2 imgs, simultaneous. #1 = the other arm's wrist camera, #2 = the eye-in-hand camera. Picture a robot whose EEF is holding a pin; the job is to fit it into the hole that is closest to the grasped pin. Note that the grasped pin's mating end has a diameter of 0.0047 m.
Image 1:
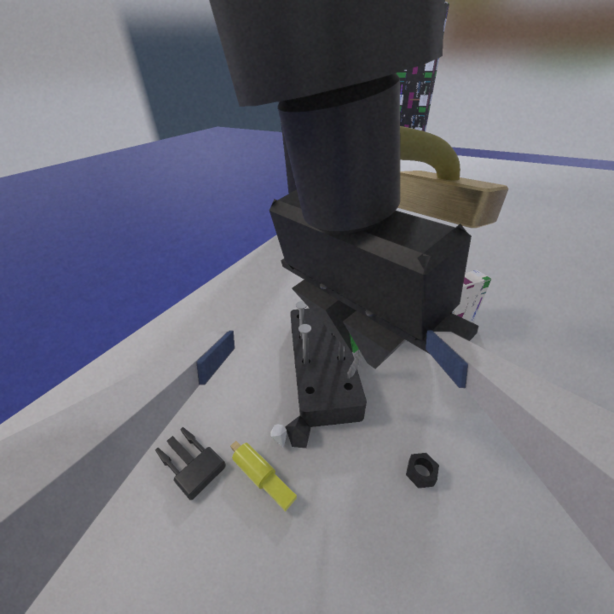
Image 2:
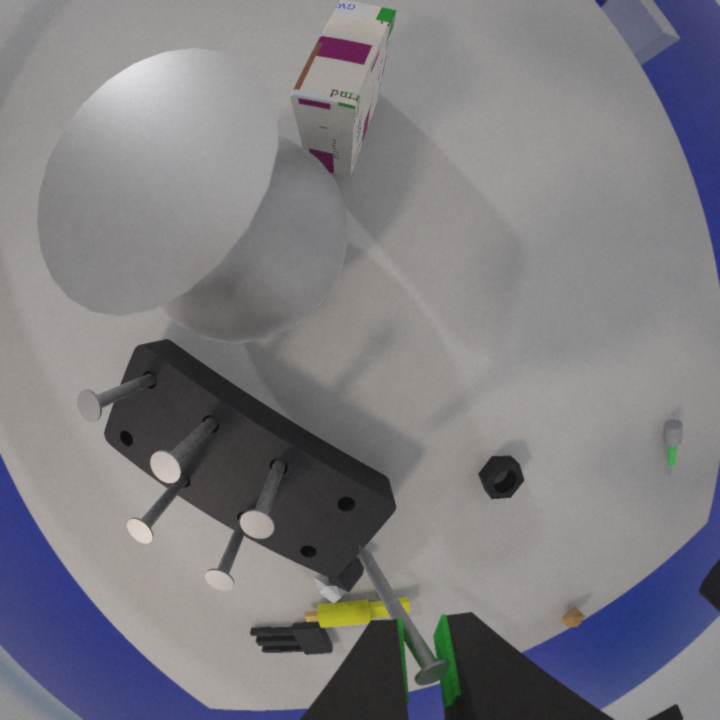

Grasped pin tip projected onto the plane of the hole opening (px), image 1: [346, 394]
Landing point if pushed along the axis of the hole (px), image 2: [357, 516]
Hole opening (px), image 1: [348, 386]
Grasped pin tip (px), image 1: [348, 378]
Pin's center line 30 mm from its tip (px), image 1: [359, 357]
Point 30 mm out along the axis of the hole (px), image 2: [347, 550]
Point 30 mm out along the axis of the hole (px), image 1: [350, 361]
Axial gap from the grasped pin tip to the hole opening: 20 mm
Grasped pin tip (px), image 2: [360, 546]
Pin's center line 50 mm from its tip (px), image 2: [417, 646]
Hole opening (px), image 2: [346, 504]

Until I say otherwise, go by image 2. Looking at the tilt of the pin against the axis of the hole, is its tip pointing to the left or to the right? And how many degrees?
Left, 15°

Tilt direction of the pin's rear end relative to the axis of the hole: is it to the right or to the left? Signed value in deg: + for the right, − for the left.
15

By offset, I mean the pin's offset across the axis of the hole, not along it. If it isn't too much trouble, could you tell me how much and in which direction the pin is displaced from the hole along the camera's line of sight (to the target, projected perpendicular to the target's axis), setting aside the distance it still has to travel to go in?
7 mm away from the camera

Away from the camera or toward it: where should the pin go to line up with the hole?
Toward it
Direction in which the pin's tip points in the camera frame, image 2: [-0.30, -0.12, 0.95]
